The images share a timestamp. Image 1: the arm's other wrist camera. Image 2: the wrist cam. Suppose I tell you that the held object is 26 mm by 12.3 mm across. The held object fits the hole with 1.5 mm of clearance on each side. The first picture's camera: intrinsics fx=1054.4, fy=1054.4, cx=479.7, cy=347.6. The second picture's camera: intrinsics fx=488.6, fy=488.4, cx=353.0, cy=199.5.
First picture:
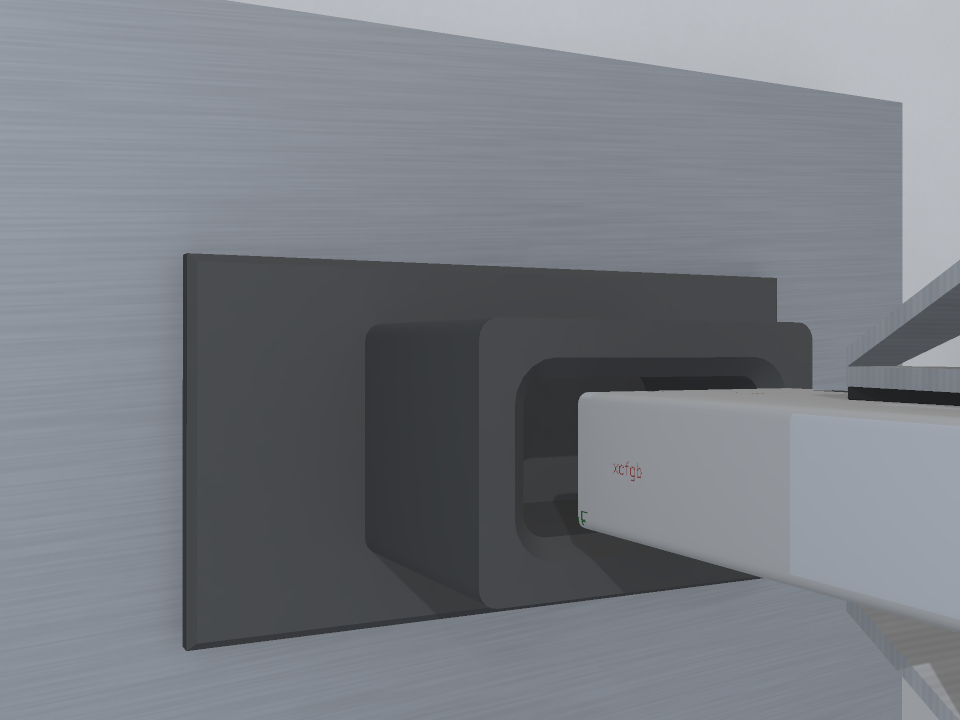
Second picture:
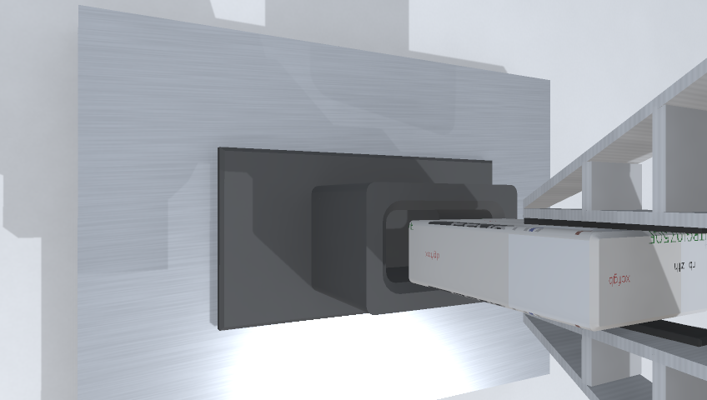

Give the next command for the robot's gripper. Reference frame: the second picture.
It's lined up and straight, so push it straight in.

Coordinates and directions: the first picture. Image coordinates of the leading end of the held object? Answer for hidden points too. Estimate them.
(688, 453)

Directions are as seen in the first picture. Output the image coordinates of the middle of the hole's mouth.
(660, 454)

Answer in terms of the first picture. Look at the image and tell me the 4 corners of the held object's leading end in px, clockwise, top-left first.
(580, 400), (785, 395), (785, 501), (580, 519)

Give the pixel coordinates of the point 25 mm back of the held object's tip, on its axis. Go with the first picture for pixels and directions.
(899, 483)

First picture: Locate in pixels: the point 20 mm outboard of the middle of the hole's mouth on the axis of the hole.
(807, 476)

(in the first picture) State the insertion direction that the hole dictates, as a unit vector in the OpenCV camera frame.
[-0.45, 0.00, 0.89]

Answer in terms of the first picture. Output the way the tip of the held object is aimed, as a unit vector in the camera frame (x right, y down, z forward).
[-0.46, 0.00, 0.89]

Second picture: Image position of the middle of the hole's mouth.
(448, 244)

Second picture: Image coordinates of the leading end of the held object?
(459, 248)

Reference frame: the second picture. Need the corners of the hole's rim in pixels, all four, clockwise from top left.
(391, 210), (498, 209), (498, 275), (391, 285)

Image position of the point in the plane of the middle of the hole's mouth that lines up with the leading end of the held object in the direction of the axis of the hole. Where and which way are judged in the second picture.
(447, 246)

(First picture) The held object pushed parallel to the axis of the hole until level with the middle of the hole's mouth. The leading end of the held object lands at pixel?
(662, 450)

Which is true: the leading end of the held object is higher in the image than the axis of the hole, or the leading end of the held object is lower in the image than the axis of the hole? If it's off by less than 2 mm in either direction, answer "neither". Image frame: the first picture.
neither
